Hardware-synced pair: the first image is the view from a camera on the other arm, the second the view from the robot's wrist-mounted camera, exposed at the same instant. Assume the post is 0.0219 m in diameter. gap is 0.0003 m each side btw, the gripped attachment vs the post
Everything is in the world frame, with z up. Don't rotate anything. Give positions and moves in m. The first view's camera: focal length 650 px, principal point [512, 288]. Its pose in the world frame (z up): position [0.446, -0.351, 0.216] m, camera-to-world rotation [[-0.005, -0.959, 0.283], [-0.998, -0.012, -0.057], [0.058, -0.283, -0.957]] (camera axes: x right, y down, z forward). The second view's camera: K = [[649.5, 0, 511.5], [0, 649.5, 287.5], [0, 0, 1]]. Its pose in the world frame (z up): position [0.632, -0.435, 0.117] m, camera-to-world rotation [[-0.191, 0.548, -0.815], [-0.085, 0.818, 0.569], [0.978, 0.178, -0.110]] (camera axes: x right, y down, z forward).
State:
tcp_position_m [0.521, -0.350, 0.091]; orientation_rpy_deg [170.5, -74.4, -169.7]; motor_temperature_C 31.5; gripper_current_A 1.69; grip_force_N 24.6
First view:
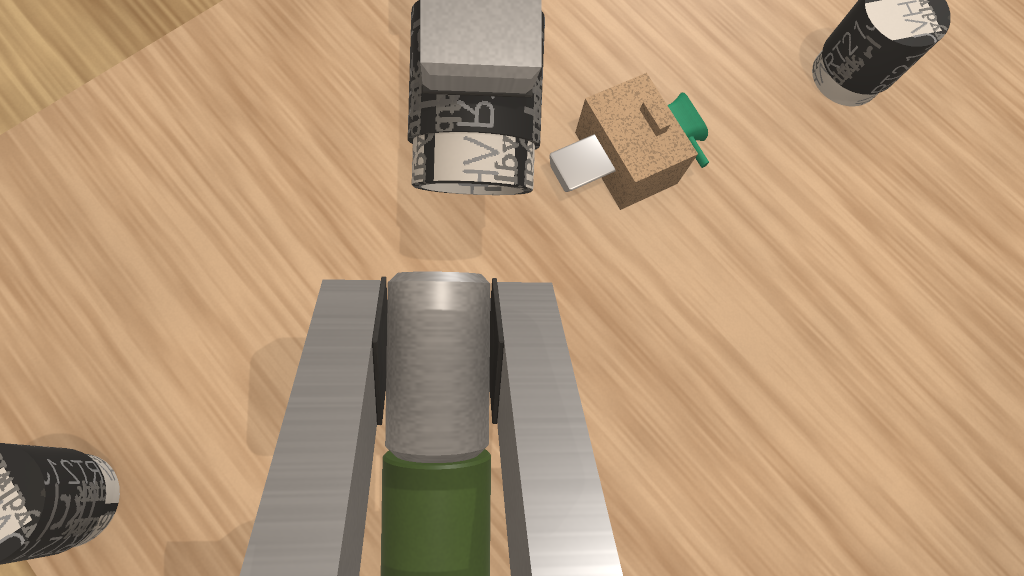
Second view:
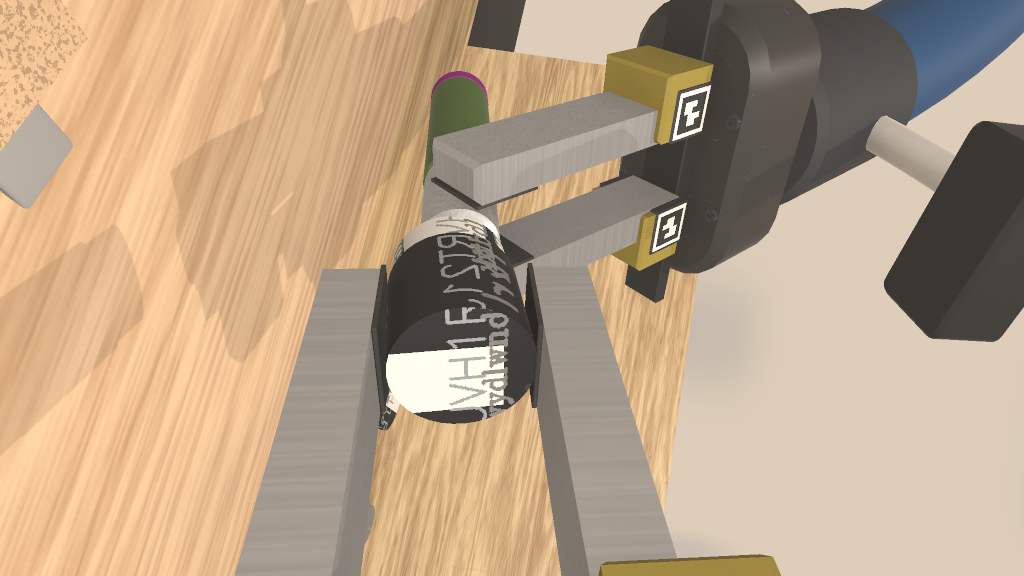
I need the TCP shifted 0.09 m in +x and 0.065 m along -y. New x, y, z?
[0.611, -0.415, 0.091]

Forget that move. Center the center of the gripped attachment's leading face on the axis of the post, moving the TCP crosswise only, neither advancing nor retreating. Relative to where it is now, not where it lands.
[-0.001, 0.007, 0.003]
